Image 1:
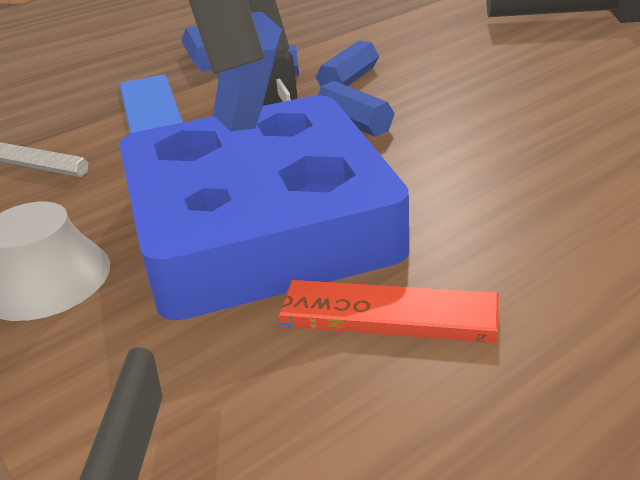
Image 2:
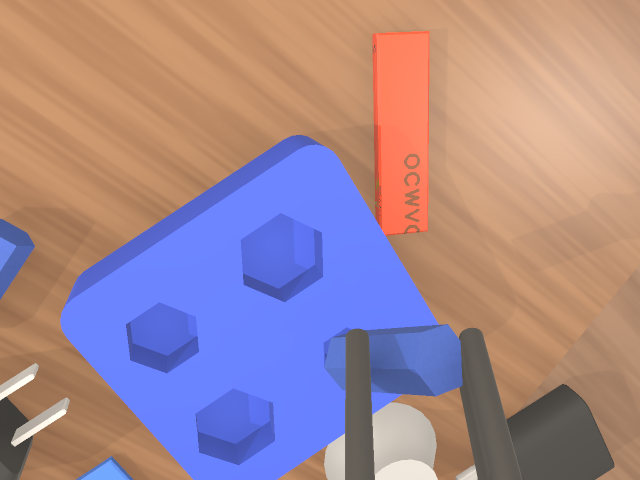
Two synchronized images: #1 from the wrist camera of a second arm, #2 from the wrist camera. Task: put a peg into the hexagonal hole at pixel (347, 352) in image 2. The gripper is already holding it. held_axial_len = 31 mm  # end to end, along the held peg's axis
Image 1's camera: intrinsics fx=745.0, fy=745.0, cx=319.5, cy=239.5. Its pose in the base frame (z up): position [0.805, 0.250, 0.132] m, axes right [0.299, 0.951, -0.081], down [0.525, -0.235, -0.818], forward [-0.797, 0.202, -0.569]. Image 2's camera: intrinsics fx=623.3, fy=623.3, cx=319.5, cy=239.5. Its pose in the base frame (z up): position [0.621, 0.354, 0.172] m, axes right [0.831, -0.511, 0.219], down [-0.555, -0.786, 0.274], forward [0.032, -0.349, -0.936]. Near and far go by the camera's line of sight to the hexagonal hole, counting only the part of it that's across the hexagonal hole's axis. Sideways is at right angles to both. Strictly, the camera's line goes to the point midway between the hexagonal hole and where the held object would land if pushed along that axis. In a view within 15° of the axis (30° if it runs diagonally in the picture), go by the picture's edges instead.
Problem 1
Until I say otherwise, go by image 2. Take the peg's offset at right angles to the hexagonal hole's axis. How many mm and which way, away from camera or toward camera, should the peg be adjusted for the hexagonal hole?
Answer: 13 mm away from the camera.
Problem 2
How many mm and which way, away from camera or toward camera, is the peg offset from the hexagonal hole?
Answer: 13 mm toward the camera.
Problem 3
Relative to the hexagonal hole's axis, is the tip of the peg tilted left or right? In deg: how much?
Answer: 29° left
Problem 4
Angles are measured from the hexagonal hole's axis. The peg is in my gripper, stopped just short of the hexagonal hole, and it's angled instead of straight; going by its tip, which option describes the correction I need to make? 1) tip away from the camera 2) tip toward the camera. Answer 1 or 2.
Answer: 2
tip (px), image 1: [237, 112]
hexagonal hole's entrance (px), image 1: [207, 198]
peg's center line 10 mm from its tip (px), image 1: [242, 88]
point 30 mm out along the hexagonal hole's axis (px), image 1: [188, 103]
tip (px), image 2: [348, 360]
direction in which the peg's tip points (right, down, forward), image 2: [-0.52, 0.16, 0.84]
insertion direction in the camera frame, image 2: [-0.22, -0.27, 0.94]
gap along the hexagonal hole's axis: 25 mm
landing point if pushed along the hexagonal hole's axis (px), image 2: [324, 318]
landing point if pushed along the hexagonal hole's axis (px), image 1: [249, 189]
